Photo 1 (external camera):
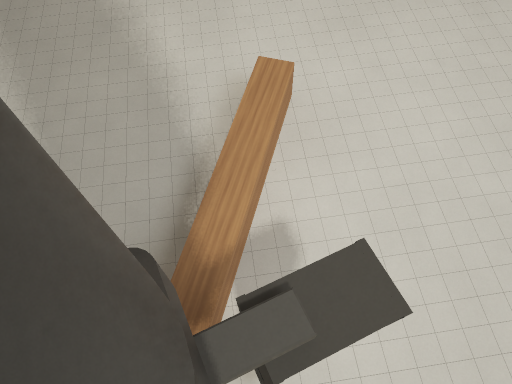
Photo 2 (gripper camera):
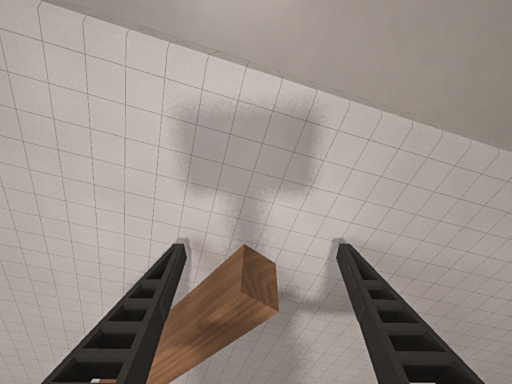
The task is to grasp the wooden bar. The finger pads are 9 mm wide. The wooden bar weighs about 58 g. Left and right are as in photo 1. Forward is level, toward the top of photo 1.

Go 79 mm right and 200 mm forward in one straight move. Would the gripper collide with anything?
Yes.
